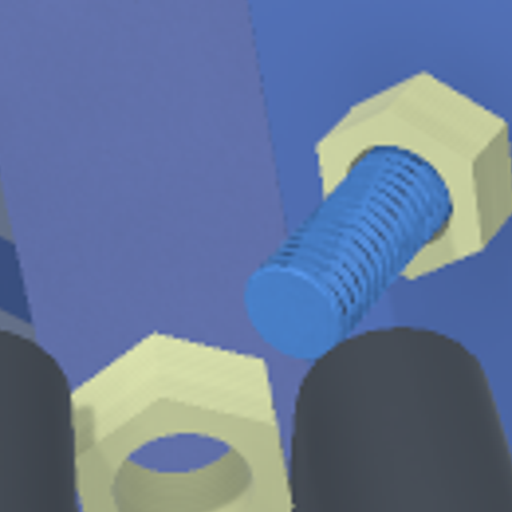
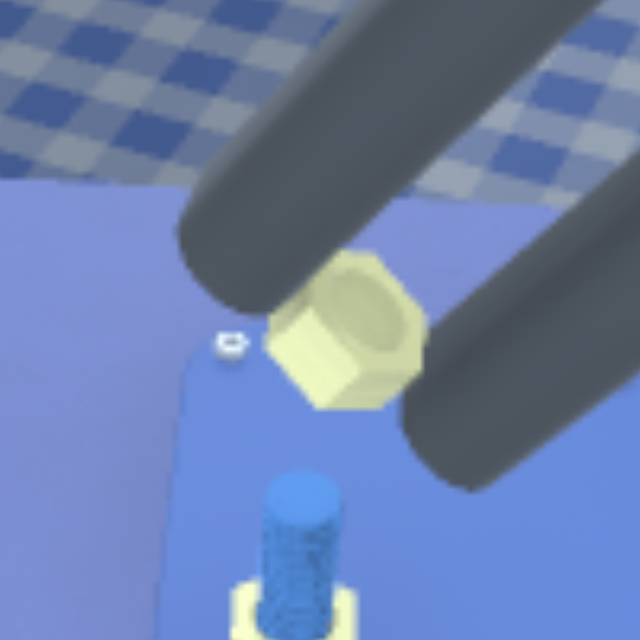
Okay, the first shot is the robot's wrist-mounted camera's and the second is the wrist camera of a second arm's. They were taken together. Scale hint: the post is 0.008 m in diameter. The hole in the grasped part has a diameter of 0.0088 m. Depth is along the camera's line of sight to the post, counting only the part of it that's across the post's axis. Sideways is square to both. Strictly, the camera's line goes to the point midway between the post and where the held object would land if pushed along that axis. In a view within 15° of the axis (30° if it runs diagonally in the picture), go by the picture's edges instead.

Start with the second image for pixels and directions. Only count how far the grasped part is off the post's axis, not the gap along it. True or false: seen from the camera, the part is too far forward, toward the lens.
False

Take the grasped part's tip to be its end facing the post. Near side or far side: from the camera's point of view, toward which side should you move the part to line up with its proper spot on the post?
Near side

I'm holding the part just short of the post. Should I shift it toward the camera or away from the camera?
I should shift it toward the camera.

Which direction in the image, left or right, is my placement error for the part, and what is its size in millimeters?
Right, 0.6 mm

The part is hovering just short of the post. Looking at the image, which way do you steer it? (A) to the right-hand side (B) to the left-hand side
B

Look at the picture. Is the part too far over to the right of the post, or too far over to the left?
right

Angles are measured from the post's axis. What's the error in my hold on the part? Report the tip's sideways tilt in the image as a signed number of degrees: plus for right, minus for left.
-33.8°

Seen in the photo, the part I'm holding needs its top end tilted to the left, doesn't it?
Yes

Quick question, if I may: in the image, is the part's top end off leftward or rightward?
It is off 33.8° rightward.

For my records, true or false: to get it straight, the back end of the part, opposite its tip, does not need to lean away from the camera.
False

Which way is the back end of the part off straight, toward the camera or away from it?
Toward the camera, by 5.7°.

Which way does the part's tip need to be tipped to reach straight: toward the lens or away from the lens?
Toward the lens, by 5.7°.
